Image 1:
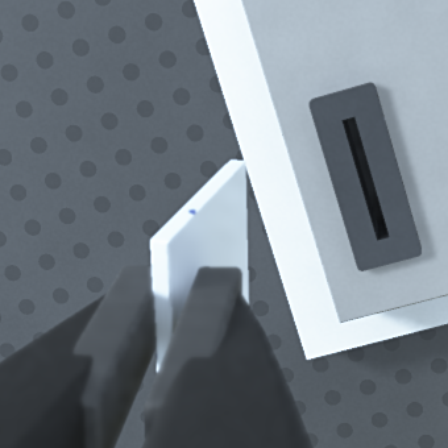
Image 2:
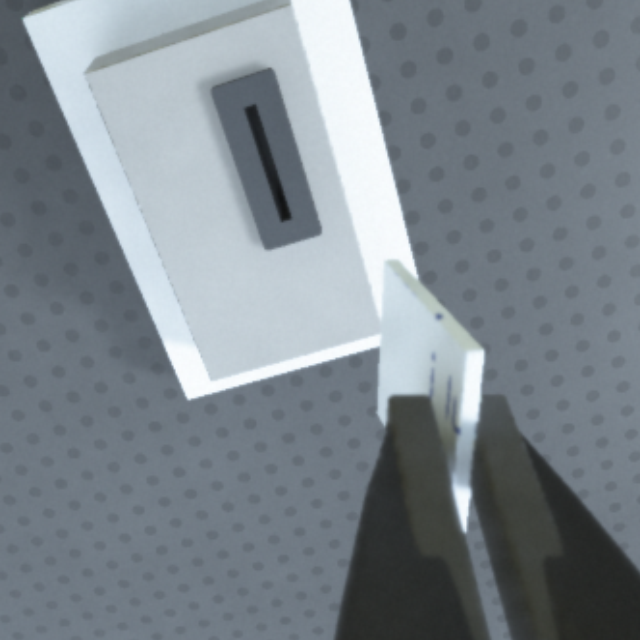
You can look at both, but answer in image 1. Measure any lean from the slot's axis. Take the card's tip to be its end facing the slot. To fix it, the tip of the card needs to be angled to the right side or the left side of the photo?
It needs to be angled to the left side.

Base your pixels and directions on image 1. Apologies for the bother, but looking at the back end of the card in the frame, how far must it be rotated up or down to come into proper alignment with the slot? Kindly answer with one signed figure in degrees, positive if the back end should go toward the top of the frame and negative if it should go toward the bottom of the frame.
+4°

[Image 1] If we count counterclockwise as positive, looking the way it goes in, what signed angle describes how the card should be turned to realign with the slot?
17°

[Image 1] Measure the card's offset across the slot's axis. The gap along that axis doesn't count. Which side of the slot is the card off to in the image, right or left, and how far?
Left, 16.5 mm

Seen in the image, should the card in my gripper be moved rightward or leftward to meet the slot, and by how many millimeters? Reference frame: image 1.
Rightward, 16.5 mm

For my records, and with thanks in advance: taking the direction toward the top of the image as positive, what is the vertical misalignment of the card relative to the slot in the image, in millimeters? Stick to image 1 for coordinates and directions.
+5.6 mm

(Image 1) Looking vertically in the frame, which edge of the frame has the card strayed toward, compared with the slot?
The top edge

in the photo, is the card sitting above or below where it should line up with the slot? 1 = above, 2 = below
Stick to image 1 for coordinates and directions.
1
